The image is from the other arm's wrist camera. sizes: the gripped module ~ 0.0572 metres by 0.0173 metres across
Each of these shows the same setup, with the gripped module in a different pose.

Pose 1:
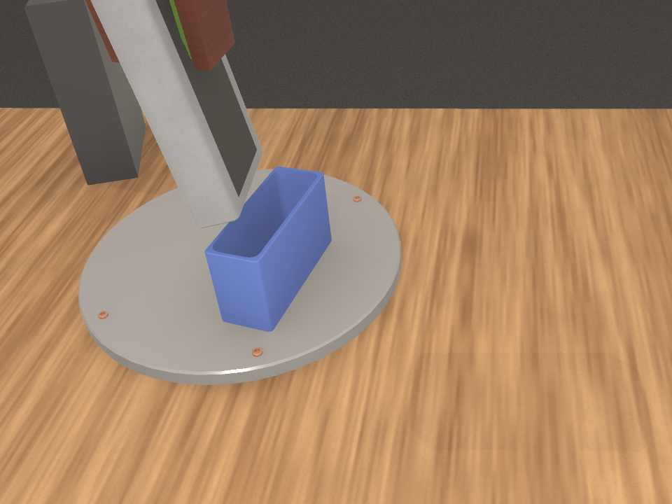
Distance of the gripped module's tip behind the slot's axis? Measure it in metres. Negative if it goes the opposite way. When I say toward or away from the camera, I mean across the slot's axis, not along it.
+0.008
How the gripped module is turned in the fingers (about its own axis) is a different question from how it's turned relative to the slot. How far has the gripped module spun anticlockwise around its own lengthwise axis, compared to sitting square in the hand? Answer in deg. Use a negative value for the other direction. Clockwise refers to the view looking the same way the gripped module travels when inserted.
+18.4
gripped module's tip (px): x=232, y=187
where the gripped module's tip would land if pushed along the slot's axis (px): x=236, y=203
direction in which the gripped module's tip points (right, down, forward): [0.29, 0.81, 0.52]

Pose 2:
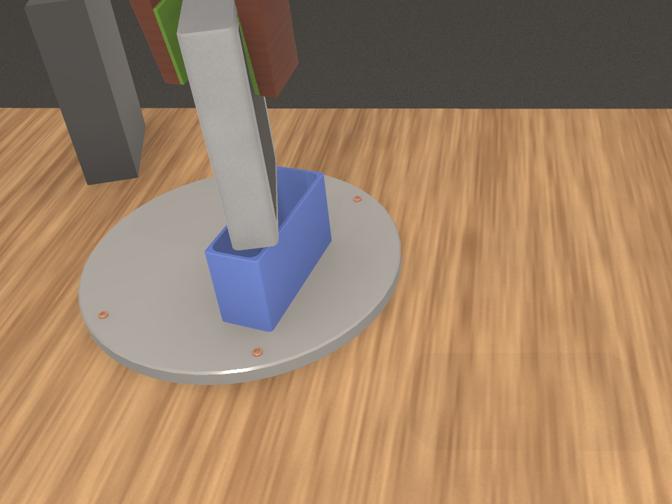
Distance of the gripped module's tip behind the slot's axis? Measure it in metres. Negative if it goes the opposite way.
+0.003
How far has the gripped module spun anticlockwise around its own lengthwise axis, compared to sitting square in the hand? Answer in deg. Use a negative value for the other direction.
+26.0
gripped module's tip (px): x=256, y=201
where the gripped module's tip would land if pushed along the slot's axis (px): x=257, y=206
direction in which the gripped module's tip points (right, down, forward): [0.09, 0.72, 0.68]

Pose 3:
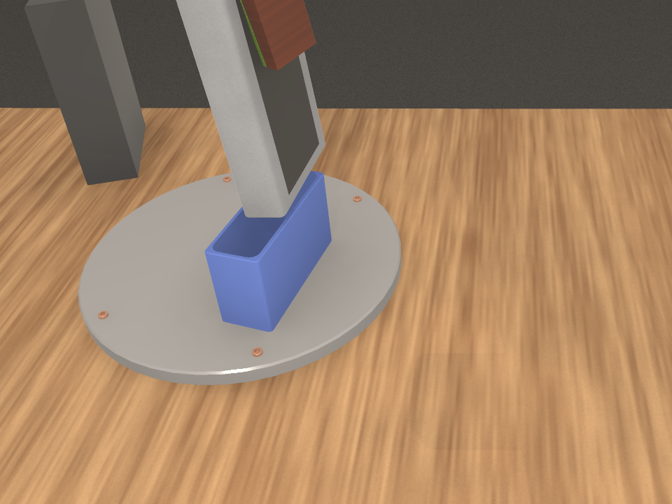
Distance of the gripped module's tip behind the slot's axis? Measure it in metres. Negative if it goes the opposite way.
+0.016
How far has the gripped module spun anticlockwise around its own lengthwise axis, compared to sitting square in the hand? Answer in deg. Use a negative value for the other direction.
+30.4
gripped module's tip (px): x=288, y=179
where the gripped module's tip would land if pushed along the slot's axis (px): x=288, y=184
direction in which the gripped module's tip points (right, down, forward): [0.19, 0.79, 0.58]

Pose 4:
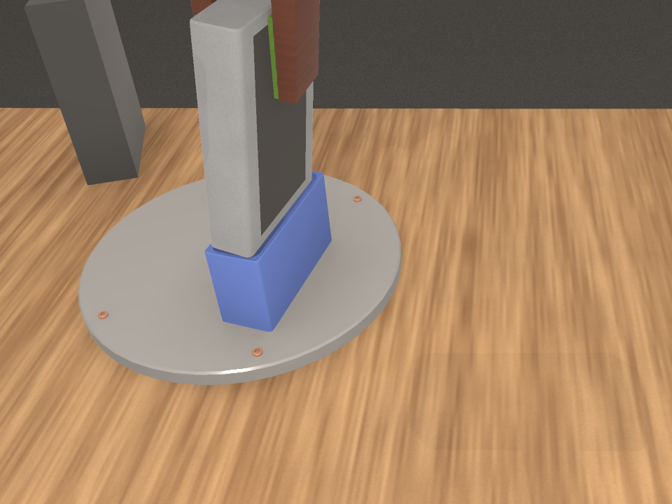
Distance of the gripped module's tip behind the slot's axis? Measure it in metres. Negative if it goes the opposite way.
-0.003
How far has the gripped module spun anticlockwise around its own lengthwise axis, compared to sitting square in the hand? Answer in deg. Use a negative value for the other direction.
0.0
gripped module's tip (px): x=264, y=210
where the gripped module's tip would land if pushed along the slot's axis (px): x=265, y=214
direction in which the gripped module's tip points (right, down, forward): [-0.04, 0.76, 0.65]

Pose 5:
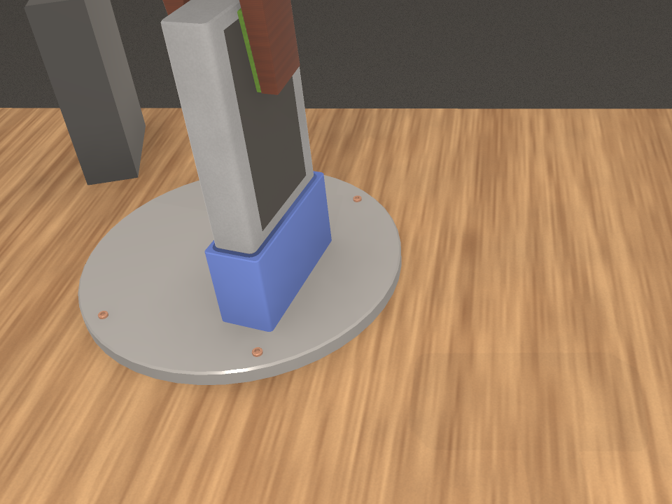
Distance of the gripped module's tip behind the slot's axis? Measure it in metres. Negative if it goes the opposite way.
0.000
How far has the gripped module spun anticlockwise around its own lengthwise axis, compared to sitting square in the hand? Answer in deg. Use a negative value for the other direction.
0.0
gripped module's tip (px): x=267, y=209
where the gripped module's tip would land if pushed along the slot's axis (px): x=267, y=209
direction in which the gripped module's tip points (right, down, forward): [0.09, 0.79, 0.61]

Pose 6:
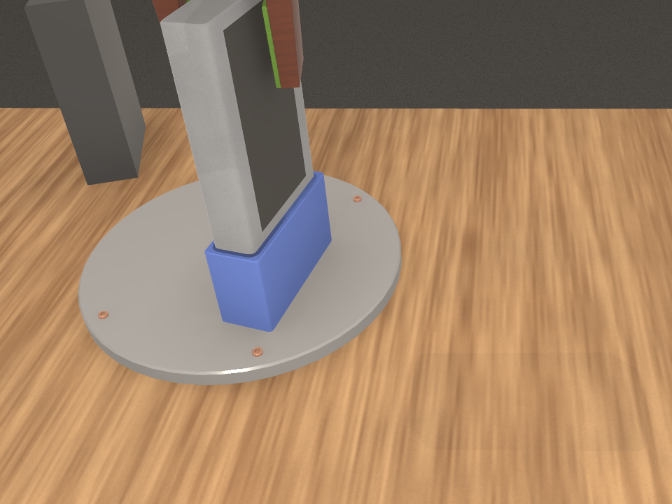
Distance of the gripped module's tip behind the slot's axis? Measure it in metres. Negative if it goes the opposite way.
0.000
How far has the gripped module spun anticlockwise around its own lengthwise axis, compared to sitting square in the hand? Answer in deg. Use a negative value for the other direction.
-19.3
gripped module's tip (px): x=267, y=209
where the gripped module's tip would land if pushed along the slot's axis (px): x=267, y=210
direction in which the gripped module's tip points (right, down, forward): [0.09, 0.79, 0.61]

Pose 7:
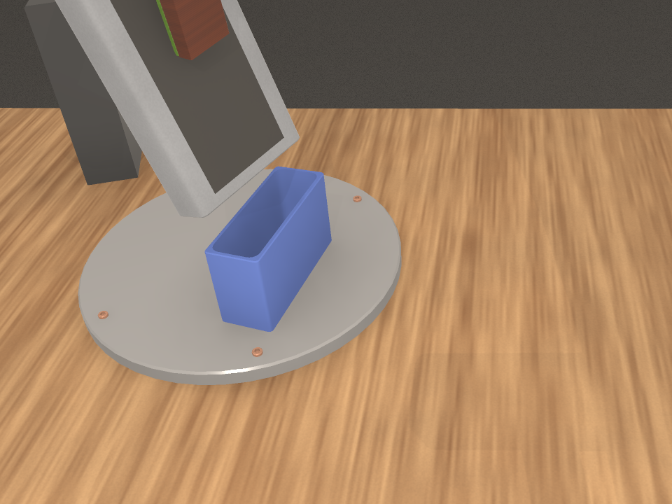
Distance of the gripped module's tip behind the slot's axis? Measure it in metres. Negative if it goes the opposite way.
+0.003
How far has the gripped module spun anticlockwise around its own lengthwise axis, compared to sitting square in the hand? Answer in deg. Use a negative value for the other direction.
+0.8
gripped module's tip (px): x=242, y=175
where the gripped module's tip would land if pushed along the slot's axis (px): x=248, y=208
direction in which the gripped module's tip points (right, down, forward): [0.38, 0.80, 0.47]
